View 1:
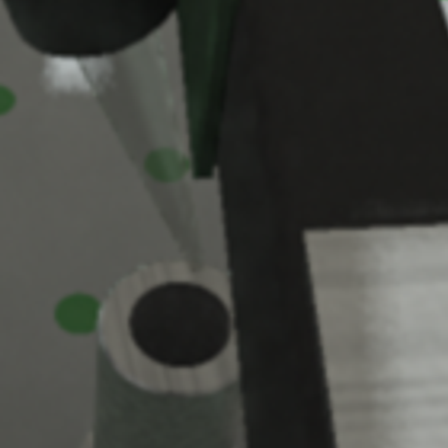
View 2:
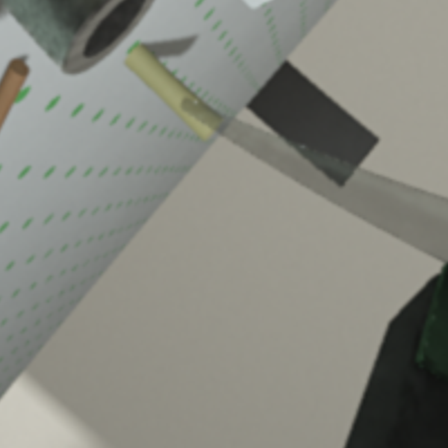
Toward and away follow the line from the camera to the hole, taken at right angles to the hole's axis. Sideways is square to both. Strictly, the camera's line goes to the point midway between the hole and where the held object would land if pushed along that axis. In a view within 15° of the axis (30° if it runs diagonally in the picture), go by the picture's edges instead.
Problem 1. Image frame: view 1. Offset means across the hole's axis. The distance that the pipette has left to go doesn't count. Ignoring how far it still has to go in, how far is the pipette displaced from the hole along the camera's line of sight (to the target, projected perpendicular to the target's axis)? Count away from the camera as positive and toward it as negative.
-1 mm

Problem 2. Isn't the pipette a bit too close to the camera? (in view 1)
Yes

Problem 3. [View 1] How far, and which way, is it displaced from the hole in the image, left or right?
1 mm right

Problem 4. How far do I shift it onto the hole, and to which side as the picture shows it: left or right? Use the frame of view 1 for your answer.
1 mm to the left

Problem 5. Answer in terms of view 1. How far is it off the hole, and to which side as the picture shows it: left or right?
1 mm to the right

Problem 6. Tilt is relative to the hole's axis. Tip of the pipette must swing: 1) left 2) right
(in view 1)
1
